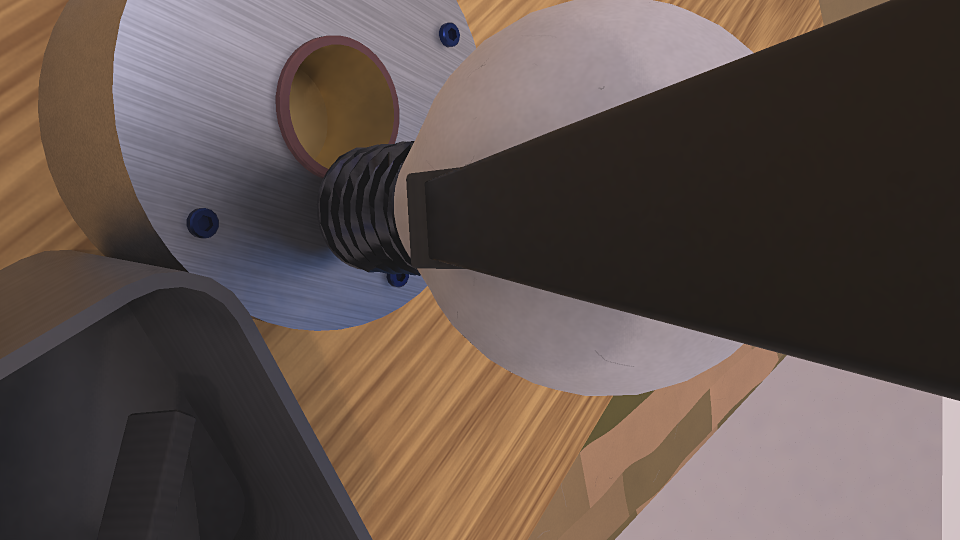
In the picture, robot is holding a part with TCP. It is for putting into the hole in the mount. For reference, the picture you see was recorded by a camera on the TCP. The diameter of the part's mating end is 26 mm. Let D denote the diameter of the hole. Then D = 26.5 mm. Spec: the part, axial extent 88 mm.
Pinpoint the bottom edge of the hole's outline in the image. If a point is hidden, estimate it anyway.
(349, 172)

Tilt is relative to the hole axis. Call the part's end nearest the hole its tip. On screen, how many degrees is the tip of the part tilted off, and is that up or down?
3°, down

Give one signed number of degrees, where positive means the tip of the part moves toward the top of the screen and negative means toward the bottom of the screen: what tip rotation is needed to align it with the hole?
3

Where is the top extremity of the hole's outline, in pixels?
(340, 44)

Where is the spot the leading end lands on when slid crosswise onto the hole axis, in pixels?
(364, 107)

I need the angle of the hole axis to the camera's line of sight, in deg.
36 degrees

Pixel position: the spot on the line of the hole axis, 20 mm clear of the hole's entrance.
(406, 101)

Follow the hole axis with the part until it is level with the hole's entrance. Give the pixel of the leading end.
(348, 209)

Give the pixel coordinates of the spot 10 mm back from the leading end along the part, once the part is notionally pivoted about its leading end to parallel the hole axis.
(398, 211)

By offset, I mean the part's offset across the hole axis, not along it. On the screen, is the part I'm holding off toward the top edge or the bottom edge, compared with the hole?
bottom

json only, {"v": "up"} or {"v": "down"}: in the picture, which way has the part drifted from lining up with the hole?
{"v": "down"}

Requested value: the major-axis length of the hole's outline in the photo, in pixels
129 px

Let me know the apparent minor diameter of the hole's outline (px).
103 px

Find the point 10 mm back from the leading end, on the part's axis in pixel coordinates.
(397, 208)

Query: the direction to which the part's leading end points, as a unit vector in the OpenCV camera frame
[-0.69, -0.04, 0.72]

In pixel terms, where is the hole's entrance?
(344, 109)
